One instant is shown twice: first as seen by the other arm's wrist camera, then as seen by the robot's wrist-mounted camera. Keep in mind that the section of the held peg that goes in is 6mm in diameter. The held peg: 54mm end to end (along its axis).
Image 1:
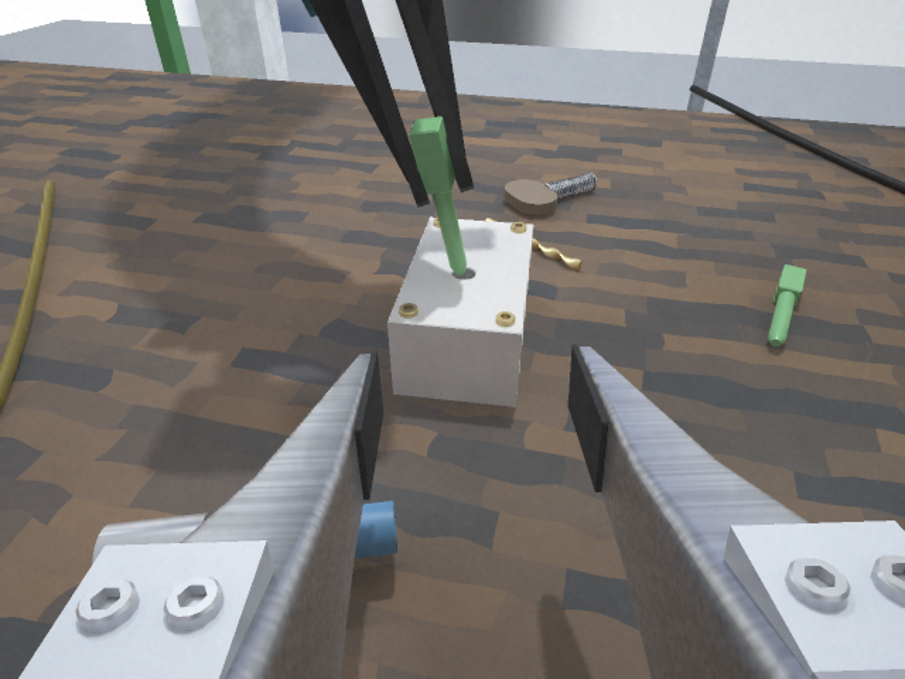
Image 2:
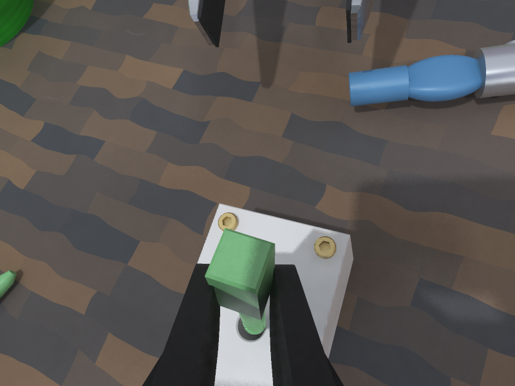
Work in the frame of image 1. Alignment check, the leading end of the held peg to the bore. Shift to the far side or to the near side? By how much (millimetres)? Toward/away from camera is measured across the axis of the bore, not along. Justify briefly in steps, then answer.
Image 1: tip at (460, 272), bore at (464, 272)
Image 2: tip at (255, 325), bore at (251, 325)
Let g be the gap along the axis, d the offset away from image 1's camera, and s the offset to the right in image 1
s ≈ -1.3 mm
In image 1 it looks 0.3 mm out along the axis: 0.85 g + 0.52 d = 0.3
In image 2 it looks -0.3 mm across the axis (down is positive): 1.0 d + 0.1 s = -0.3
Solving: g = 0.5 mm, d = -0.2 mm
Final answer: 0.2 mm to the far side
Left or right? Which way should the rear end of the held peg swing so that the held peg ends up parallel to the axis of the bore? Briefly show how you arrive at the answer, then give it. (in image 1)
Tip at (460, 272)
50 mm back along its center line: (428, 136)
If it were straight, that would be at (461, 123)
The difference has a component of 32.5 px left
At about 3.5 px/mm, that's 32.5 / 3.5 = 9.3 mm
Its rear end leans asin(9.3 / 50) = 11° that way, so its tip points right
Final answer: Right
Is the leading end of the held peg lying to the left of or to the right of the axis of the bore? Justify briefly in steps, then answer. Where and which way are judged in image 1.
Tip at (460, 272), bore at (464, 272)
Gap along the axis ≈ 0.5 mm
Pushed straight in, it lands at (460, 273)
Its miss has a component of 3.8 px left
Scale that way ≈ 2.94 px/mm
Offset = 3.8 / 2.94 = 1.3 mm
Final answer: Left
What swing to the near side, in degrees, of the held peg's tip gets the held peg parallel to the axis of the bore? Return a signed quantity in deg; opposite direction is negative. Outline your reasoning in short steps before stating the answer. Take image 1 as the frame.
If it were straight, the held peg would be seen about 59° from end-on
It's seen about 51° from end-on
Its rear end leans 59 - 51 = 8° to the near side, so its tip points to the far side
Final answer: 8
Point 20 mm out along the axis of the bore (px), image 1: (464, 219)
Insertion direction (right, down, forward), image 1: [0.00, 0.79, 0.61]
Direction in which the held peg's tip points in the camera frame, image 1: [0.19, 0.69, 0.70]
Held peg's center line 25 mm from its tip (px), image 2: (250, 303)
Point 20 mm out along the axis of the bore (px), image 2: (227, 318)
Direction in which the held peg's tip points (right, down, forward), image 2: [0.04, 0.48, 0.88]
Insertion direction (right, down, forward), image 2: [0.25, 0.38, 0.89]
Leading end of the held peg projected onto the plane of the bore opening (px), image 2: (255, 325)
